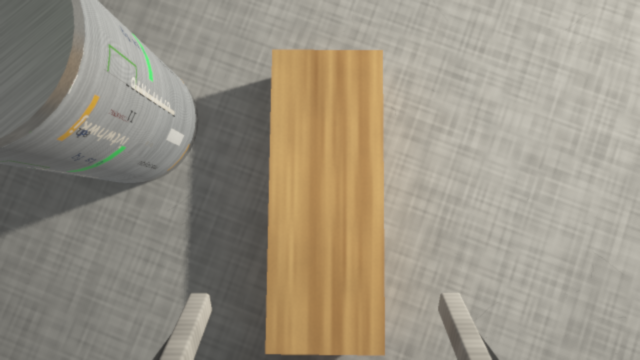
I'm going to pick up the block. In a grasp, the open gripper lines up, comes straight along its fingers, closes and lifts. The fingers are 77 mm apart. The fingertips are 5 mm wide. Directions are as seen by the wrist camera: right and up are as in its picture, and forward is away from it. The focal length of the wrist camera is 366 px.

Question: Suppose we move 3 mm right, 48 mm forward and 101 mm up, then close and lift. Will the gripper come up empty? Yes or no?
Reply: Yes

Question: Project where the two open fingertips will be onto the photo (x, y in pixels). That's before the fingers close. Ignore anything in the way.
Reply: (247, 52) and (411, 51)
